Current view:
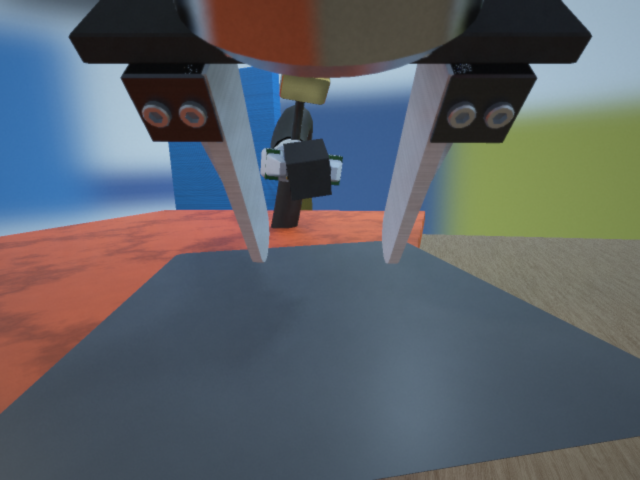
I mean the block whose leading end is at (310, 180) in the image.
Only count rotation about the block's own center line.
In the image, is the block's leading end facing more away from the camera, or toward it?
Toward

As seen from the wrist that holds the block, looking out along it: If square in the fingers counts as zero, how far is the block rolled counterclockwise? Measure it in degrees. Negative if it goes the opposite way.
-15.0

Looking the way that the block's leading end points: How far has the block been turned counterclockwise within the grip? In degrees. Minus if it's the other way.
-15.0
